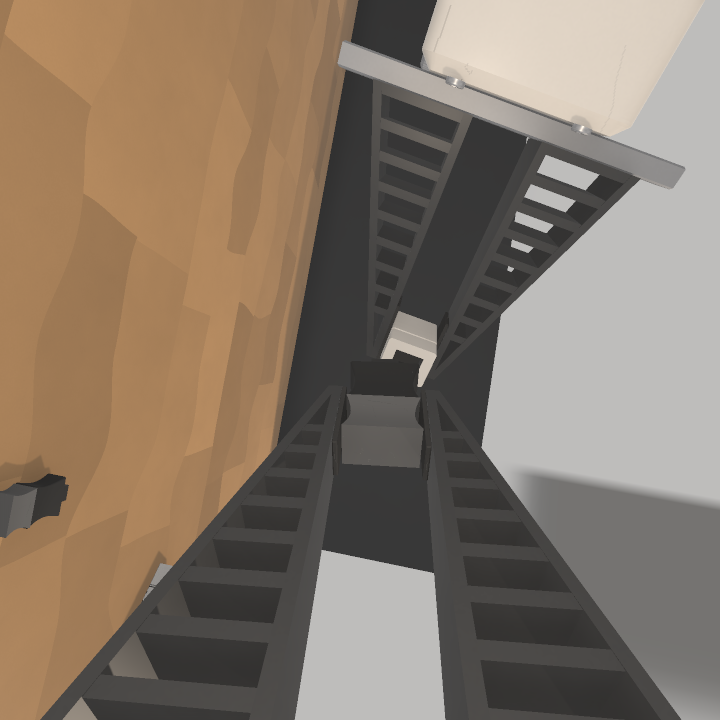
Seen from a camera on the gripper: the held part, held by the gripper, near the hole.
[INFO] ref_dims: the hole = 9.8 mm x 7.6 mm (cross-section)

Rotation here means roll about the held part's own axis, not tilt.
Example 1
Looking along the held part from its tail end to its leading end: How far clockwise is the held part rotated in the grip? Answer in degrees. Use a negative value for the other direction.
0
